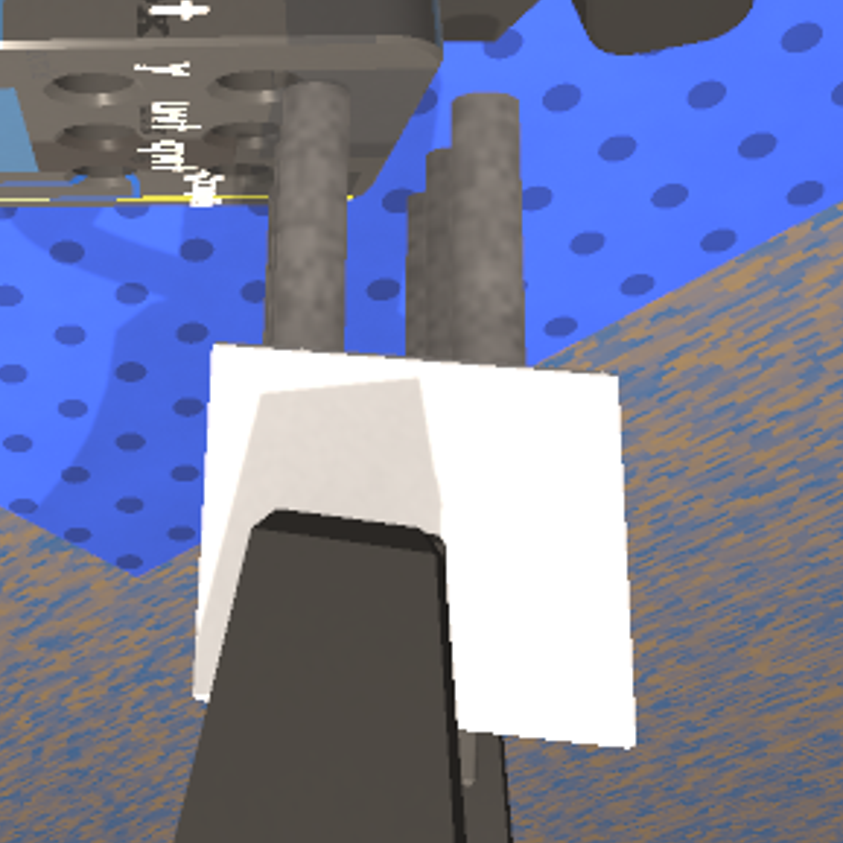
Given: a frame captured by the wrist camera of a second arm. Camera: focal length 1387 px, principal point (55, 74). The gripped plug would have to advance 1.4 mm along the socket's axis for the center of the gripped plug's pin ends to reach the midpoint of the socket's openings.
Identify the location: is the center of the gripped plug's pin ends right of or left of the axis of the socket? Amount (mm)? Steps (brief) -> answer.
Leading end at (380, 151), socket at (173, 136)
Gap along the axis ≈ 1.4 mm
Pushed straight in, it lands at (379, 135)
Its miss has a component of 206.3 px right
Scale that way ≈ 12.44 px/mm
Offset = 206.3 / 12.44 = 16.6 mm
Answer: right, 16.6 mm
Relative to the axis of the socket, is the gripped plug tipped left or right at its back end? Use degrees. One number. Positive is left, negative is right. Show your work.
Leading end at (380, 151)
20 mm back along its center line: (377, 402)
If it were straight, that would be at (399, 404)
The difference has a component of 22.7 px left
At about 13.53 px/mm, that's 22.7 / 13.53 = 1.7 mm
Its back end leans asin(1.7 / 20) = 5° that way, so its leading end points right
Answer: +5
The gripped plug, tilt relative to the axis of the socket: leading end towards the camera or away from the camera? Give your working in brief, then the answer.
Leading end at (380, 151)
20 mm back along its center line: (377, 402)
If it were straight, that would be at (399, 404)
The difference has a component of 1.5 px towards the camera
At about 1.7 px/mm, that's 1.5 / 1.7 = 0.9 mm
Its back end leans asin(0.9 / 20) = 3° that way, so its leading end points away from the camera
Answer: away
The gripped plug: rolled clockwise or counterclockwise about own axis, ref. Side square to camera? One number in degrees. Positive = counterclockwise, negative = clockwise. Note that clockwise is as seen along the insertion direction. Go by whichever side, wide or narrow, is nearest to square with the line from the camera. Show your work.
Across its leading end, its midline runs from (285, 145) to (478, 157)
Square to the camera, that would run from (285, 149) to (479, 154)
So it's rolled about 6° clockwise
Answer: -6
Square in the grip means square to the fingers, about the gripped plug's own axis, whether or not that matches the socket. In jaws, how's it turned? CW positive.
+13°
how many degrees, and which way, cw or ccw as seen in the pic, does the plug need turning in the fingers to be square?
13° ccw
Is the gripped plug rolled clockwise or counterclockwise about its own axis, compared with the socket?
counterclockwise
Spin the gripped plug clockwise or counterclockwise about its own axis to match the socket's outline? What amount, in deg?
clockwise, 2 degrees
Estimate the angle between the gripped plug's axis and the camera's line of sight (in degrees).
71 degrees
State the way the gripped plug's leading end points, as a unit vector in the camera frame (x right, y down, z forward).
[0.10, -0.93, 0.36]
